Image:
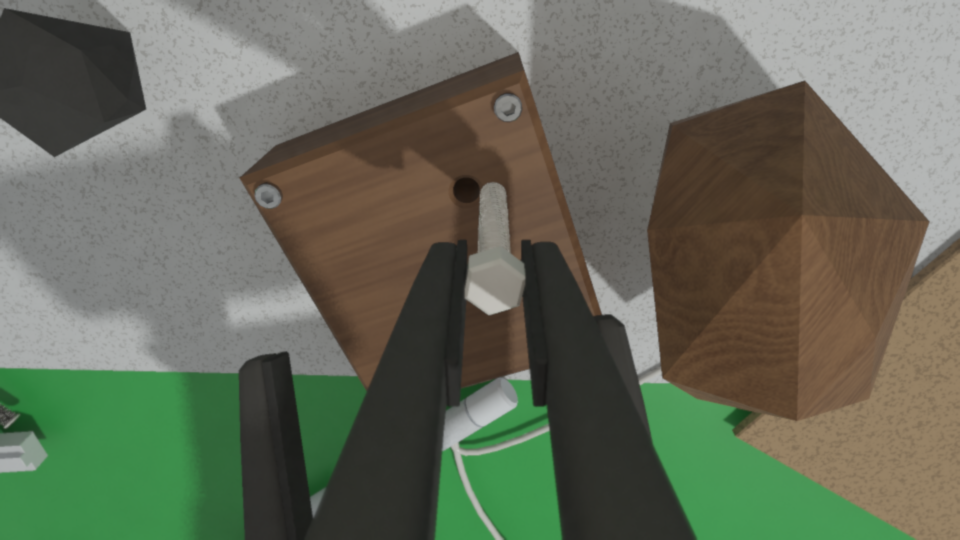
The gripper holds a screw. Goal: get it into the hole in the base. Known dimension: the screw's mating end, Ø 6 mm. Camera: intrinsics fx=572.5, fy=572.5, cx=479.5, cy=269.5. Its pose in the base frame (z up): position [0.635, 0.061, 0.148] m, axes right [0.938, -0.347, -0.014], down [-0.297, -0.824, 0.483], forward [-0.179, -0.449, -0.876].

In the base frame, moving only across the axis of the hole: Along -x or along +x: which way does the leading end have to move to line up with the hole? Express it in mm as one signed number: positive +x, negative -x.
-5.5
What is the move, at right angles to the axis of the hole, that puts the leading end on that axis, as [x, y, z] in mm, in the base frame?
[-5.5, 2.5, 0.0]
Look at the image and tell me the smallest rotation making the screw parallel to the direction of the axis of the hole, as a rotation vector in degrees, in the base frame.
[0, 0, 0]
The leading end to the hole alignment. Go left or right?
left
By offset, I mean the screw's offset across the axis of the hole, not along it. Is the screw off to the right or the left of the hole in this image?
The right
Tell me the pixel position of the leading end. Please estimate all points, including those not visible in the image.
(493, 194)
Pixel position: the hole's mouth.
(466, 191)
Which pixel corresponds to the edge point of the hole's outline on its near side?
(466, 178)
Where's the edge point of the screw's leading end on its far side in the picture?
(492, 206)
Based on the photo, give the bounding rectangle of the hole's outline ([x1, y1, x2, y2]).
[452, 178, 480, 204]
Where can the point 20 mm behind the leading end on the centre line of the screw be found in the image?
(493, 231)
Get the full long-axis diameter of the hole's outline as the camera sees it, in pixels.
28
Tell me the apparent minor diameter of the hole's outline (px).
26
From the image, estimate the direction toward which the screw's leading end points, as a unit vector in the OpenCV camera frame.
[0.01, -0.48, 0.88]
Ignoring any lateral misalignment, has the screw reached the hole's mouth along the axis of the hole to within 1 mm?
yes
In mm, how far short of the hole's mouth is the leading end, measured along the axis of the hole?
0.2 mm
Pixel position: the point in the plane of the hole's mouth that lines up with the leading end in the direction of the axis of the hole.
(493, 193)
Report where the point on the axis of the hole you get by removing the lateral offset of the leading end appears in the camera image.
(466, 192)
